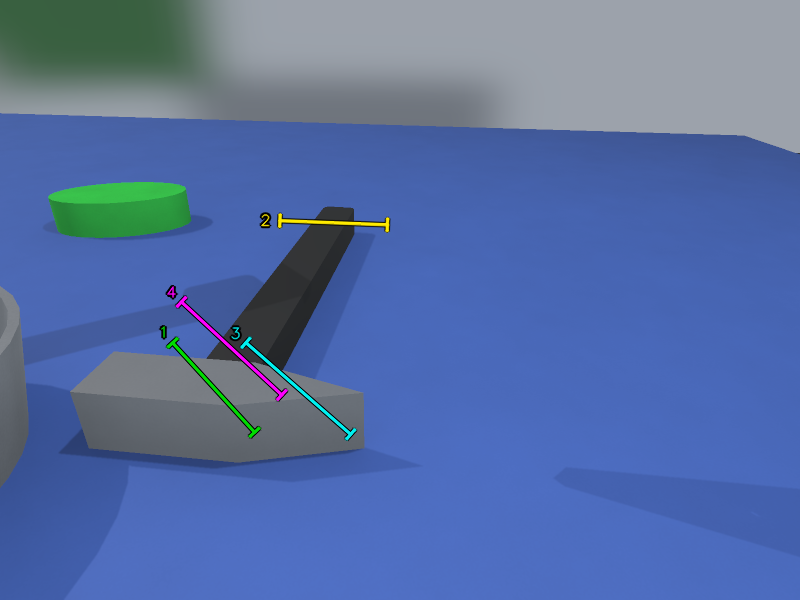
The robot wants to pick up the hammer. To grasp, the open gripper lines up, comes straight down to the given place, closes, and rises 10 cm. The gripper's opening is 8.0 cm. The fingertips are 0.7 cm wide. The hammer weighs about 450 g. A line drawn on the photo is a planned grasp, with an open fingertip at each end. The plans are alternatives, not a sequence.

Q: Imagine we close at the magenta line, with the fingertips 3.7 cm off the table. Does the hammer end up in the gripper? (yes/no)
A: no

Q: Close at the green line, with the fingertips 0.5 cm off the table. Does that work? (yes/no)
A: no
